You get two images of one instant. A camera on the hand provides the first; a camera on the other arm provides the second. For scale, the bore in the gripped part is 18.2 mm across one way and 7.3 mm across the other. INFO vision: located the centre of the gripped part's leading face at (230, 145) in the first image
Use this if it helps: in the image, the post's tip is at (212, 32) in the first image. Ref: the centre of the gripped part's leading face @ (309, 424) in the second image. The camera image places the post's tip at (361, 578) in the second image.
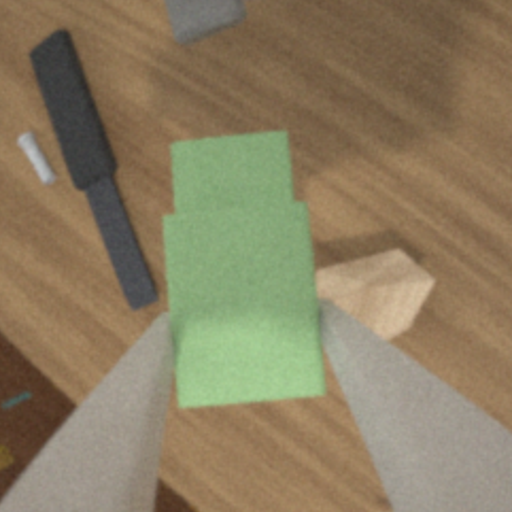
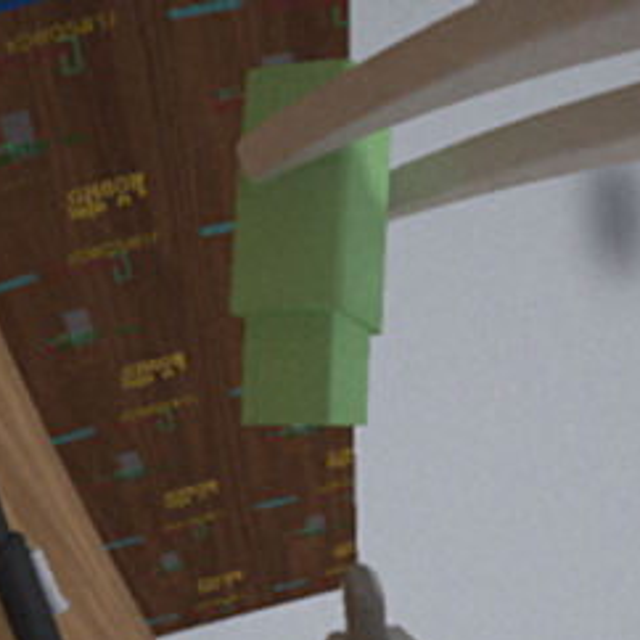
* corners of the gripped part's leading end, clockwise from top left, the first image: (170, 142), (287, 130), (286, 150), (179, 161)
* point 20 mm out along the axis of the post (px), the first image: (236, 114)
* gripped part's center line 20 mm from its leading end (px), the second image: (313, 297)
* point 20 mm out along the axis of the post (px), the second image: (351, 454)
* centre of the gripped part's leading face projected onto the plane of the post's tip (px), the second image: (323, 572)
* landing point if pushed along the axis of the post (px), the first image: (203, 48)
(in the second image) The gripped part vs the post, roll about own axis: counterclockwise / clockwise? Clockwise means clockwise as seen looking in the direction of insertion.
clockwise
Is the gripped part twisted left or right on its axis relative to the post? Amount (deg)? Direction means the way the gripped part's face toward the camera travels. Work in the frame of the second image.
18.2 degrees left
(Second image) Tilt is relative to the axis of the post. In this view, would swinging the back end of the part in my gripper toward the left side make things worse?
No
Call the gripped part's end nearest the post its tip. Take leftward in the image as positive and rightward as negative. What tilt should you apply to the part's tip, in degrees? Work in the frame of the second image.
-6.3°
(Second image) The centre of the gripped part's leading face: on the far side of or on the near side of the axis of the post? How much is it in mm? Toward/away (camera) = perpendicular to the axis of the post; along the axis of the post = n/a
4.5 mm to the far side
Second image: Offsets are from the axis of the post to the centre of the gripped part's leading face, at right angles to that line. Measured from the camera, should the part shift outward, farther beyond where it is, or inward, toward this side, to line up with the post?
Inward
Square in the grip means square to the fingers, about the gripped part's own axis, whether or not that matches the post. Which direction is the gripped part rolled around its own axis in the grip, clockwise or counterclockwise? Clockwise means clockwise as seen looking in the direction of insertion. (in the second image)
counterclockwise
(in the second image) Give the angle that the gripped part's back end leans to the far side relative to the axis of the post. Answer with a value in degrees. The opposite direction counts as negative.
8.8
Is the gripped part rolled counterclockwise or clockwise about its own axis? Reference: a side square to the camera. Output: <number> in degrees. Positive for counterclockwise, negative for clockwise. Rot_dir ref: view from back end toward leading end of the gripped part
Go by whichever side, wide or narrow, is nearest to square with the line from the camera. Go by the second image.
-16.8
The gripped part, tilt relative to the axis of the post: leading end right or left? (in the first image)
right
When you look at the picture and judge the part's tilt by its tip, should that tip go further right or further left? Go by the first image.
The tip should go further left.
